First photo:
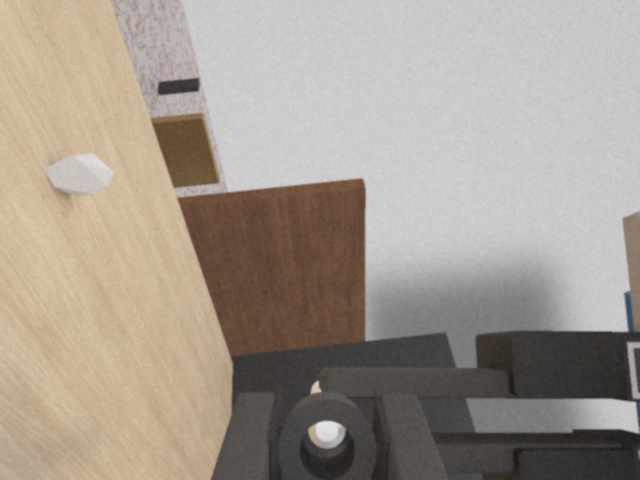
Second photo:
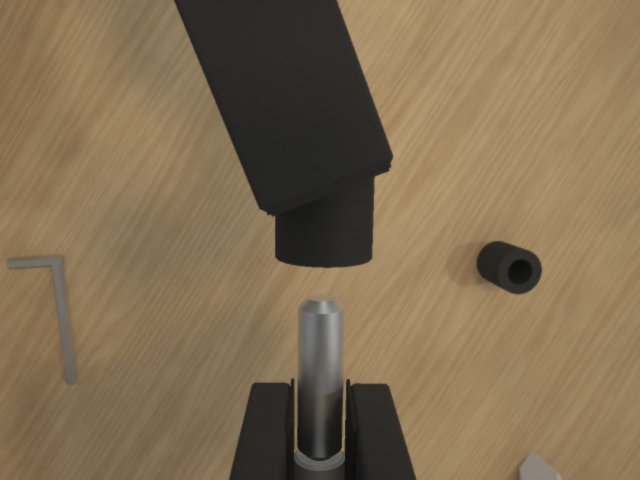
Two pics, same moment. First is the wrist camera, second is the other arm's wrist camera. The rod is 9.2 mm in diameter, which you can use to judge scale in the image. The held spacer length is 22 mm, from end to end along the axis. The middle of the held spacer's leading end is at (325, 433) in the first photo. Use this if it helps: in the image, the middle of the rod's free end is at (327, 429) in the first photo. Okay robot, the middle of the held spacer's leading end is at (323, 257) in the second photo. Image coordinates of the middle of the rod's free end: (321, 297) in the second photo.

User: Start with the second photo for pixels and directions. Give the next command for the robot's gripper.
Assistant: It's lined up and straight, so slide it straight on.
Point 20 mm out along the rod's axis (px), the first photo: (328, 443)
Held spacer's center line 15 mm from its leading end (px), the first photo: (326, 444)
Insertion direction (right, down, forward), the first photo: [0.00, 0.20, 0.98]
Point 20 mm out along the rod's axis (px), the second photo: (323, 195)
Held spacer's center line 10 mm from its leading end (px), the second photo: (324, 206)
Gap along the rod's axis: 7.9 mm
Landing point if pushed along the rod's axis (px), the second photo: (322, 297)
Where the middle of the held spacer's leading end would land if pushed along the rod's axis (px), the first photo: (325, 428)
